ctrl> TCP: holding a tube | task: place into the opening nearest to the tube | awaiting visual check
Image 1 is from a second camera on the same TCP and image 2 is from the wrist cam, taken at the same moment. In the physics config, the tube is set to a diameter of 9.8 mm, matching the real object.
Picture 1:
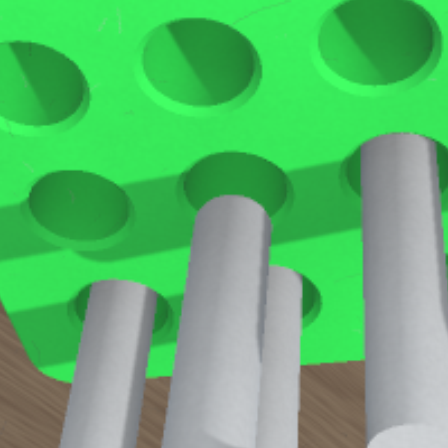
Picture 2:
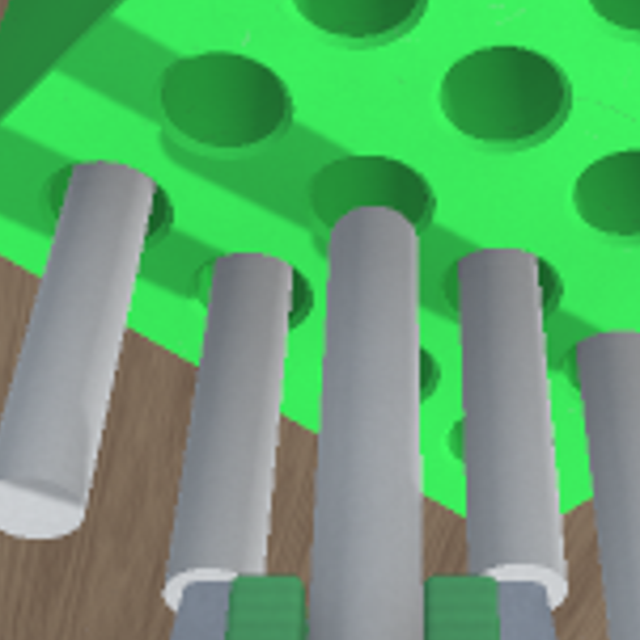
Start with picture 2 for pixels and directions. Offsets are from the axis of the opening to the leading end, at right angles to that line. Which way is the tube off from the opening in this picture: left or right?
right
